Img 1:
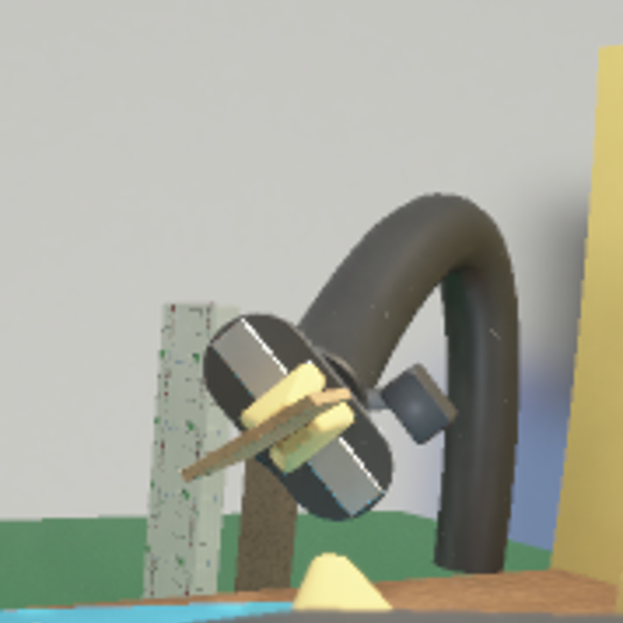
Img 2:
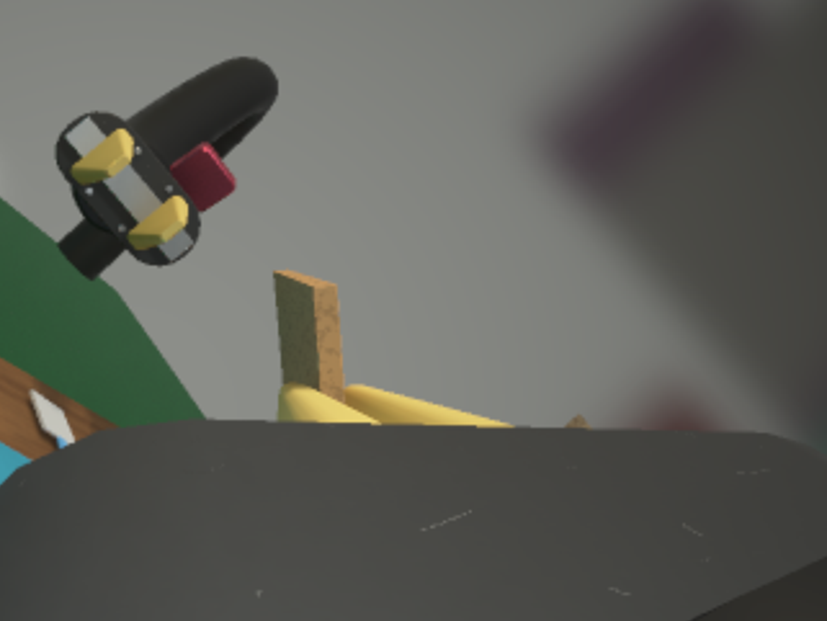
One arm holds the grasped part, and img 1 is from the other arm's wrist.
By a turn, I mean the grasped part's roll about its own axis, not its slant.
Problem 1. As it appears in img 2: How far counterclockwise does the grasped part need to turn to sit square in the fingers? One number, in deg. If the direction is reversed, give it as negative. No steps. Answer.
-8
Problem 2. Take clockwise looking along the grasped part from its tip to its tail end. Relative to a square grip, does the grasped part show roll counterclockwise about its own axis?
no
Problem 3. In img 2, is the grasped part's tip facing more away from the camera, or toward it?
away
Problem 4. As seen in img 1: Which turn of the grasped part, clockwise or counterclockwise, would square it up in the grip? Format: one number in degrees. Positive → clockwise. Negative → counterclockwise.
-8
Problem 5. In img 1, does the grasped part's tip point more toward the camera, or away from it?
toward
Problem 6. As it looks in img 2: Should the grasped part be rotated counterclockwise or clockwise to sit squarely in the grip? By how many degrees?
clockwise, 8°
